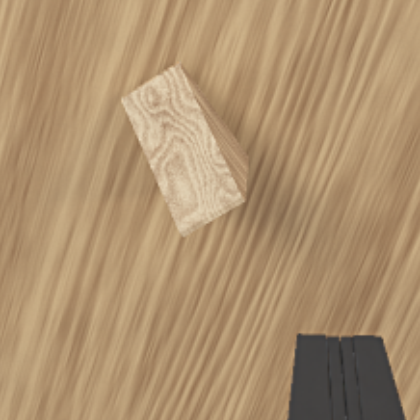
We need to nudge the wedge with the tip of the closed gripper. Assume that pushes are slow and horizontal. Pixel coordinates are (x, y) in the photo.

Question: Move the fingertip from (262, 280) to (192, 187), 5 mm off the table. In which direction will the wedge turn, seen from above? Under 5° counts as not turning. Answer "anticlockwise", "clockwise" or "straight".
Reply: clockwise
